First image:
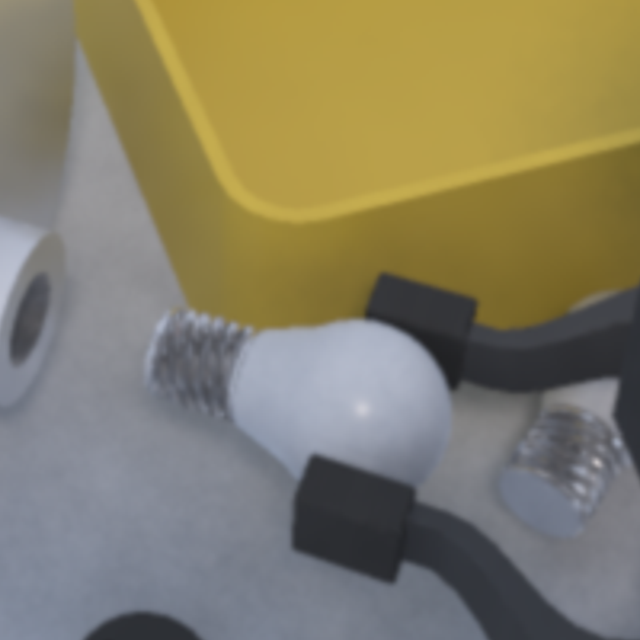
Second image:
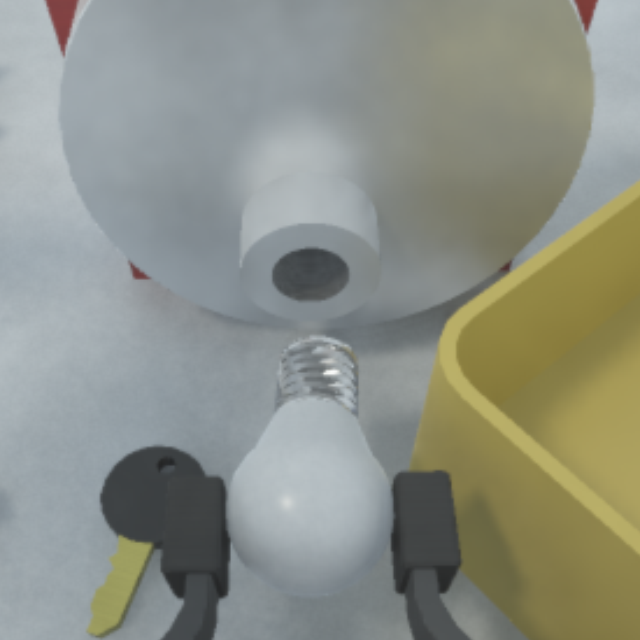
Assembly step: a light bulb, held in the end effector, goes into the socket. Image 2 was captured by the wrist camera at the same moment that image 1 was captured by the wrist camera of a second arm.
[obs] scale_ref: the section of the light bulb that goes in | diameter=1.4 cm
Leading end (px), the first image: (164, 349)
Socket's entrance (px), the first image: (30, 319)
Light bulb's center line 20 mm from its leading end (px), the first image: (293, 391)
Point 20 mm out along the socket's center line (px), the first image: (155, 359)
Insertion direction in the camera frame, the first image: [-0.91, -0.23, 0.35]
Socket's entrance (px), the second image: (310, 276)
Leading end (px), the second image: (319, 361)
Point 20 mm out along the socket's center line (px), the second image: (313, 361)
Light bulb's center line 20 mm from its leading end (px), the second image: (313, 457)
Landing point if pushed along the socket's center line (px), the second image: (316, 270)
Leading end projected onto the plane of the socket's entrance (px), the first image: (32, 307)

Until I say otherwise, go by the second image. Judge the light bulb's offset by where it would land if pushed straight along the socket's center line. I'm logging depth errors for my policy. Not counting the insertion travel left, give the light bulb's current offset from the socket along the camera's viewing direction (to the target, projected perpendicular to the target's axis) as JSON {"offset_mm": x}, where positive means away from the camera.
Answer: {"offset_mm": -1.5}

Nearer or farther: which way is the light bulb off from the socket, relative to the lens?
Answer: Nearer

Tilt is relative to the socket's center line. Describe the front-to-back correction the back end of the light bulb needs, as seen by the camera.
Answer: Leaning away from the camera

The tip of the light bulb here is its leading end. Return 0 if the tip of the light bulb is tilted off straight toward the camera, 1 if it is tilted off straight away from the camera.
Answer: 1

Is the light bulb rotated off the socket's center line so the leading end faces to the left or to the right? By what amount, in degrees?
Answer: 4.1° right

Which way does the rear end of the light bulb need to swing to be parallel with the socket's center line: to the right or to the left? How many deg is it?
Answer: 4.1° right
